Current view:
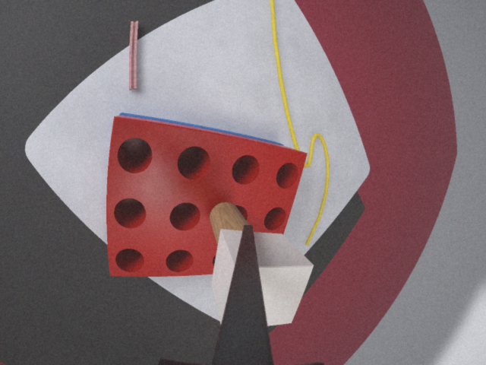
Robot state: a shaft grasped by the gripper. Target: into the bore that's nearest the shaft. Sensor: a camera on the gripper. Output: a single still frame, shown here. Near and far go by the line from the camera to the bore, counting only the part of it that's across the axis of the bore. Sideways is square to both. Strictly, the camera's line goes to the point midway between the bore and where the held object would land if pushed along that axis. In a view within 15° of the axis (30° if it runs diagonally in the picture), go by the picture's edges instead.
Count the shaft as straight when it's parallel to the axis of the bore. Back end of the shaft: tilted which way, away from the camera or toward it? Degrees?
Toward the camera, 12.8°
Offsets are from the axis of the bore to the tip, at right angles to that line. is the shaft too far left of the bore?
yes
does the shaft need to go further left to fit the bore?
no
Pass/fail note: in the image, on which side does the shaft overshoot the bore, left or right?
Left
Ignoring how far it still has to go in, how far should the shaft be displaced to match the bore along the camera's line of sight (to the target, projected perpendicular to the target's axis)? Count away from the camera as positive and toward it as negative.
+17 mm
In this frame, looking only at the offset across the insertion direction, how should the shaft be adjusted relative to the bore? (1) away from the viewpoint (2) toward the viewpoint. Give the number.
1
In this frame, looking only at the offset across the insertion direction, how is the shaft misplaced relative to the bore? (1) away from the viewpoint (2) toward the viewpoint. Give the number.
2
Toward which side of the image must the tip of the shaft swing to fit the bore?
Left
